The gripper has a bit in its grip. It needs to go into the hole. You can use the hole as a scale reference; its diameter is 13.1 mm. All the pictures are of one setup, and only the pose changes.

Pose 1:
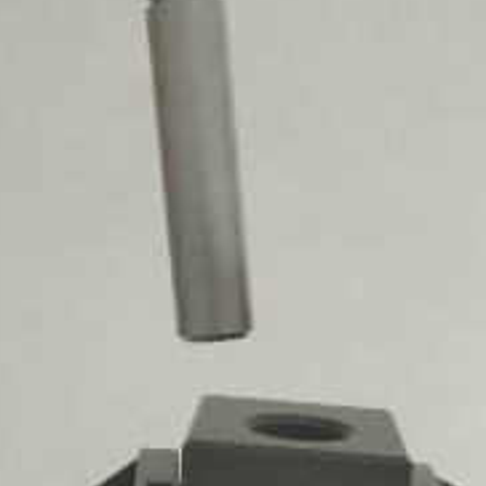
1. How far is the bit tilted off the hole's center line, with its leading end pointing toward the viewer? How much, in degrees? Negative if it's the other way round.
4
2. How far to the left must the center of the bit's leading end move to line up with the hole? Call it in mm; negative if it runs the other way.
-11.8
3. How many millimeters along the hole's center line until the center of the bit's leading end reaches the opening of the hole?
10.8 mm

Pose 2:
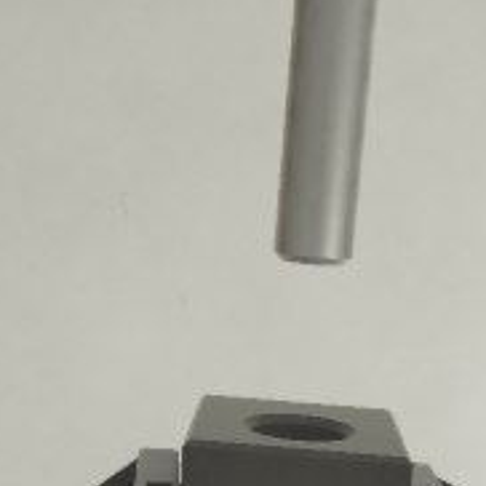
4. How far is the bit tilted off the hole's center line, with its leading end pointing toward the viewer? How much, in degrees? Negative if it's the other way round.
0
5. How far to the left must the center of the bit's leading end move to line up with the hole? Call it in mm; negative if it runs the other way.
-0.2
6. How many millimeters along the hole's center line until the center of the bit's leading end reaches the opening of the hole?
21.7 mm

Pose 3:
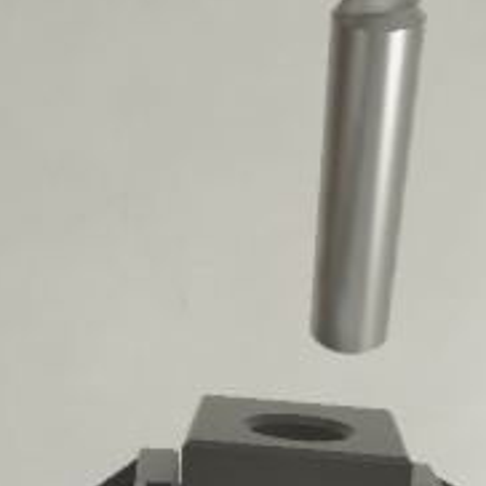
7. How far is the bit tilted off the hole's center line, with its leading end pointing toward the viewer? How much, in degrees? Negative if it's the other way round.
-26
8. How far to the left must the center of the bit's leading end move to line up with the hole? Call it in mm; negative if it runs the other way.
5.3
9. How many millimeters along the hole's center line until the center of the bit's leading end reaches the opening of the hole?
12.5 mm

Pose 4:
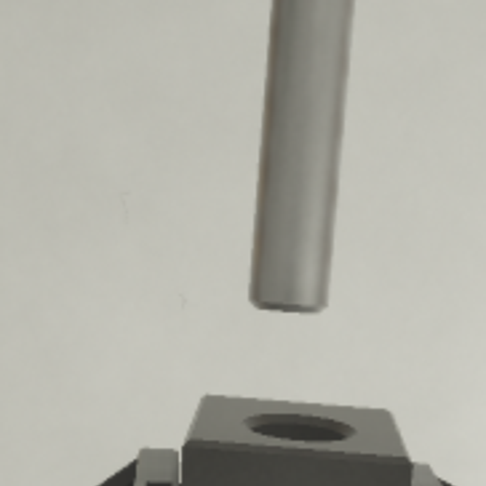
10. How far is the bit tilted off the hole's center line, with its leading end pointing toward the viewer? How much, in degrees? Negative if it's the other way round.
5
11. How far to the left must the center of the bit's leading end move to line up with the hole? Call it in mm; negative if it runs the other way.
-2.9
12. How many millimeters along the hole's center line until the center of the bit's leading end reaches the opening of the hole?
15.8 mm

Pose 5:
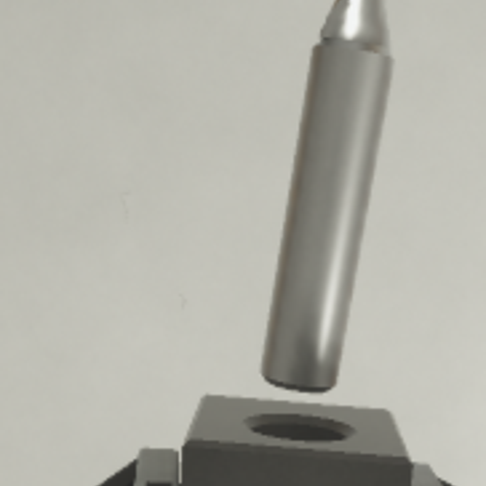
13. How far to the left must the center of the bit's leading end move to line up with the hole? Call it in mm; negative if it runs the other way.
-0.8
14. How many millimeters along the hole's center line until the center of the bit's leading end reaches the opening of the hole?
5.9 mm

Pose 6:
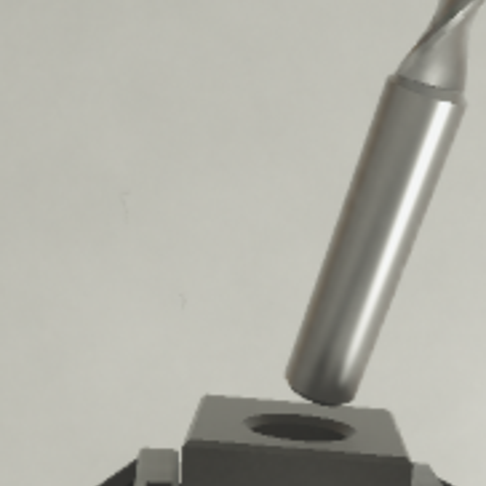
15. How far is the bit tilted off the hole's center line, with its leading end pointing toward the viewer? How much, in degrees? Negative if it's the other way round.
-13
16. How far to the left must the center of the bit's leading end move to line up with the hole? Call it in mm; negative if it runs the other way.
2.0
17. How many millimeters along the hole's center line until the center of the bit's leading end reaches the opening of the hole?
4.2 mm

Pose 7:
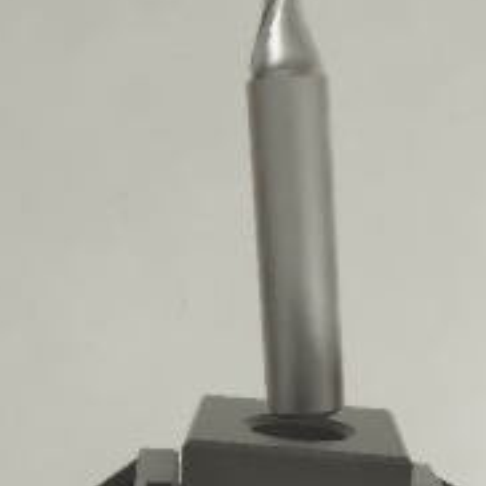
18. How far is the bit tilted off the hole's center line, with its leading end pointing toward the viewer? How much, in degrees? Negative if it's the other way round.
0
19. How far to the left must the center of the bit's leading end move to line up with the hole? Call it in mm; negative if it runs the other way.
0.7
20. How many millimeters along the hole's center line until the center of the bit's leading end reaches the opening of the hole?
2.6 mm

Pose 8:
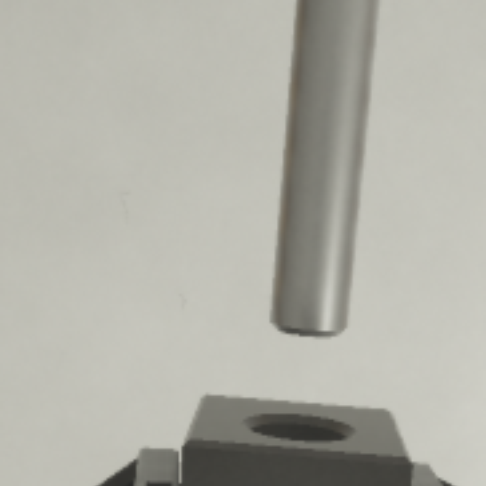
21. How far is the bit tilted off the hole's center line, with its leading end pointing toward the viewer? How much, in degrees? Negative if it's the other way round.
0
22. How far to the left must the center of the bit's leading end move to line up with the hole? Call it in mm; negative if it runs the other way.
0.0
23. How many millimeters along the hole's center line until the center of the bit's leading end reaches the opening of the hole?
12.7 mm
